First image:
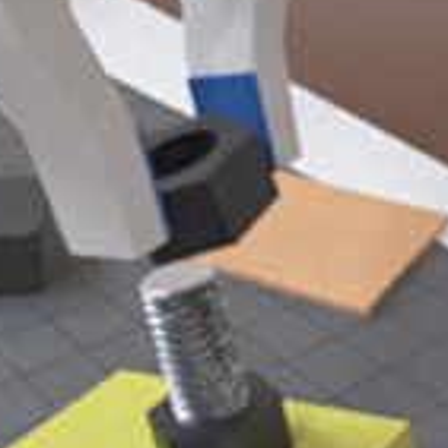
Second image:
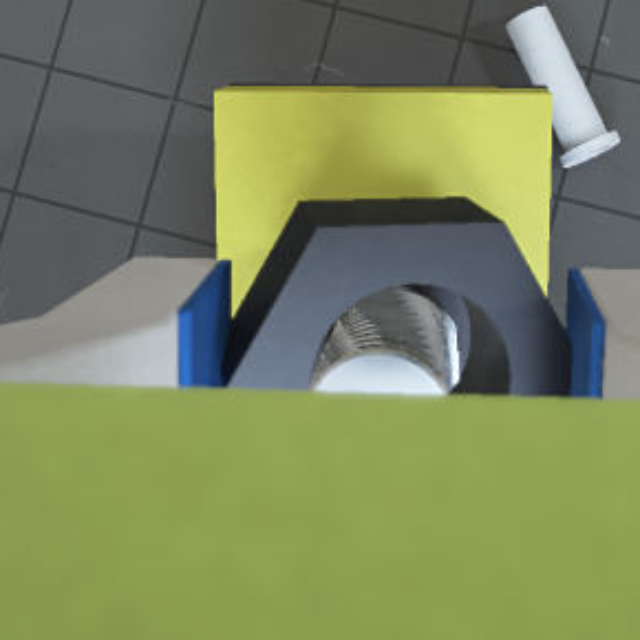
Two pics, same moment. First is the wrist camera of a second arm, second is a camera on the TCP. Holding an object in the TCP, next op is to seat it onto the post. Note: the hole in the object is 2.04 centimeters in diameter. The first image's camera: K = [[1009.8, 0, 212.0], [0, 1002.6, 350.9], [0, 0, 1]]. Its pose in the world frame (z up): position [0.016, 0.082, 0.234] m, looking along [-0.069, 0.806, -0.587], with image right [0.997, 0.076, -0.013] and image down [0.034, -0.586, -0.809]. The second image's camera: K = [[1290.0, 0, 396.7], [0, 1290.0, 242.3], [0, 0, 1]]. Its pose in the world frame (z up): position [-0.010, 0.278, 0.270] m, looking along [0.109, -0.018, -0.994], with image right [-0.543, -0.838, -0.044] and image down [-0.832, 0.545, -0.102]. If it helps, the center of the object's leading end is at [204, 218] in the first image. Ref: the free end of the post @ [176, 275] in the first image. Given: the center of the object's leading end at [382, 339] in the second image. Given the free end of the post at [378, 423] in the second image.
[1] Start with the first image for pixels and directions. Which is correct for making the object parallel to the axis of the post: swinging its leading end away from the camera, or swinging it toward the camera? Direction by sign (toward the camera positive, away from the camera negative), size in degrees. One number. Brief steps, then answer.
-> If it were straight, the object would be seen about 73° from end-on
It's seen about 64° from end-on
Its tail end leans 73 - 64 = 9° toward the camera, so its leading end points away from the camera
So: 9
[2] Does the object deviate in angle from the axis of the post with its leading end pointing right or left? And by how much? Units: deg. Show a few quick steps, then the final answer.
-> Leading end at [204, 218]
10 mm back along its center line: [187, 181]
If it were straight, that would be at [193, 176]
The difference has a component of 7.6 px left
At about 4.53 px/mm, that's 7.6 / 4.53 = 1.7 mm
Its tail end leans asin(1.7 / 10) = 10° that way, so its leading end points right
So: Right, 10°
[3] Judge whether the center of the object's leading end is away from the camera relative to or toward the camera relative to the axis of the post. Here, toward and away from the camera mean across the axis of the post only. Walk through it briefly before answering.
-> The first image: leading end at [204, 218], post at [176, 275]
The second image: leading end at [382, 339], post at [378, 423]
Let g be the gap along the axis, d the offset away from the first image's camera, and s the offset to the right in the first image
s ≈ 9.7 mm
In the first image it looks 10.9 mm out along the axis: 0.94 g + 0.34 d - 0.01 s = 10.9
In the second image it looks -9.3 mm out along the axis: 0.32 g + 0.78 d - 0.53 s = -9.3
Solving: g = 16.0 mm, d = -11.9 mm
So: Toward
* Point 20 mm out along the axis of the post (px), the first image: [155, 199]
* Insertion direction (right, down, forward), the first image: [0.23, 0.88, 0.42]
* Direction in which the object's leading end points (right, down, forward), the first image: [0.37, 0.75, 0.55]
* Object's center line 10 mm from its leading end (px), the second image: [398, 364]
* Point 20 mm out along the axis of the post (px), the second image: [367, 481]
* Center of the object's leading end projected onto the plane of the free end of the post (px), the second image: [389, 306]
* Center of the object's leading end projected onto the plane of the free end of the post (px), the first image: [220, 282]
